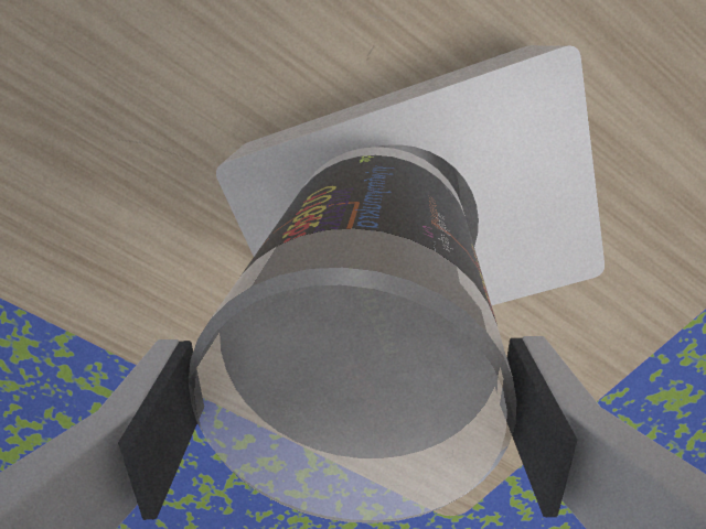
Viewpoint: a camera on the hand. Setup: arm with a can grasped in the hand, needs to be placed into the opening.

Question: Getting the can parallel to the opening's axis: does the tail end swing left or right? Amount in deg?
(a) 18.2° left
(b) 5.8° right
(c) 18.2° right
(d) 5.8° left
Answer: b

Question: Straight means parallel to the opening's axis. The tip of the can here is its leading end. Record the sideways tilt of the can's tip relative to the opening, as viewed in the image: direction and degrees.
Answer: Right, 5.8°

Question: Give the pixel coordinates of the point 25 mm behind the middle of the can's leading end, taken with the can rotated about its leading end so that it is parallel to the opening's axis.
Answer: [380, 261]

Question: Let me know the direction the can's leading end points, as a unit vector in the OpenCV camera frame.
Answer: [0.10, -0.44, 0.89]

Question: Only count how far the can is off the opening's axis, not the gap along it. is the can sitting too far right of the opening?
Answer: no

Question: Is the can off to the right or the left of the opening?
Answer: It's off to the left.

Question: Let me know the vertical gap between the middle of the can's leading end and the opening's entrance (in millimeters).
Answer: 6.7

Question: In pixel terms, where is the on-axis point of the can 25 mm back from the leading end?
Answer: [372, 262]

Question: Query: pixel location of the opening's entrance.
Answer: [392, 231]

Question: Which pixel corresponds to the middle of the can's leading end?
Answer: [377, 231]

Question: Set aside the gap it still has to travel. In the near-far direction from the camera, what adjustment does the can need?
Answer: Move it farther from the camera.

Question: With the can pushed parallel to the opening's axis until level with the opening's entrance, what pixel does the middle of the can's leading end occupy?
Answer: [377, 224]
